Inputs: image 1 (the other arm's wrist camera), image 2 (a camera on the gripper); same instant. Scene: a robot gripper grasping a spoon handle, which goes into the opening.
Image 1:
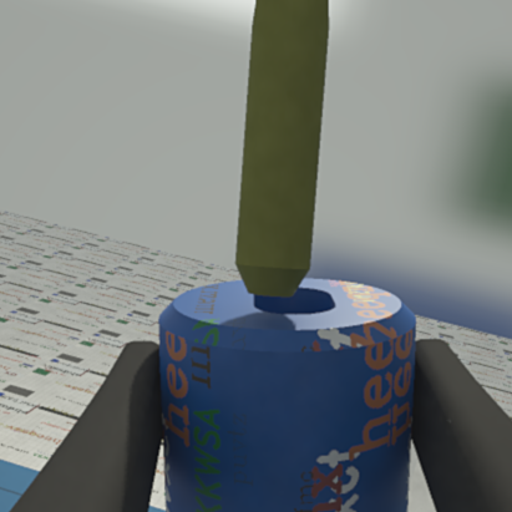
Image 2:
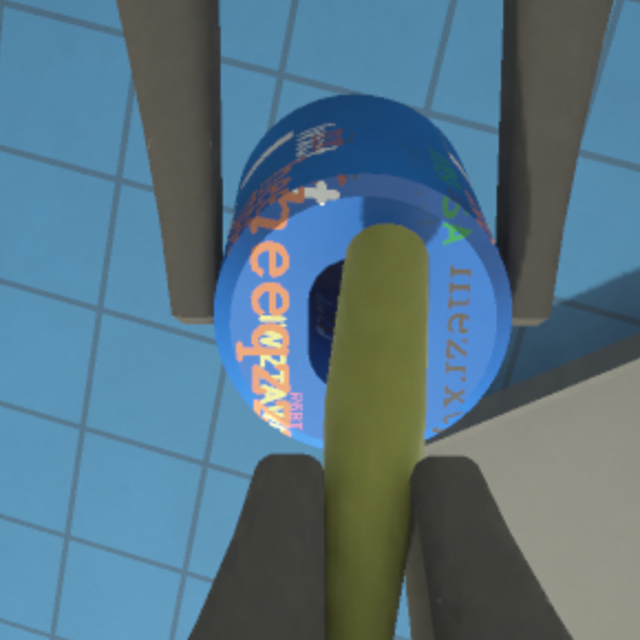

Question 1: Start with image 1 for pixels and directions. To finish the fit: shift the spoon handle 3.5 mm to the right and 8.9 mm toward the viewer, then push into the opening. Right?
Not yet. That move goes the wrong way. Tilt the spoon handle's back end 4° to the left and 9° toward the viewer, pivoting on its leading end. Move the spoon handle 3.5 mm to the right and 8.9 mm away from the viewer. Then push it straight in.
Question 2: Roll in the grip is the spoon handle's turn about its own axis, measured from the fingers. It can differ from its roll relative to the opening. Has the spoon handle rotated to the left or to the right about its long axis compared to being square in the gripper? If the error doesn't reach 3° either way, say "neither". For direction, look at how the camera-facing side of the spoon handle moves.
neither
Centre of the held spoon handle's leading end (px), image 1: x=270, y=293
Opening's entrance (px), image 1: x=293, y=299
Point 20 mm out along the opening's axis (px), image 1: x=294, y=168
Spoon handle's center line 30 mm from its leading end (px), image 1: x=286, y=79
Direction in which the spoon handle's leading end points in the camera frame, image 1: [-0.07, 0.99, 0.08]
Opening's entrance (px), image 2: x=355, y=326
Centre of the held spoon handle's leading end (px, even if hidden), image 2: x=387, y=270
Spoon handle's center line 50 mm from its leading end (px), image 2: x=367, y=517
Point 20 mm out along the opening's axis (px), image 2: x=359, y=389
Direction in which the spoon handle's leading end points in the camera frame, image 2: [0.08, -0.54, 0.84]
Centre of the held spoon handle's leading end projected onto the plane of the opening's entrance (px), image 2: x=386, y=263
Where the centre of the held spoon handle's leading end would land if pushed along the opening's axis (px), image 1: x=270, y=313
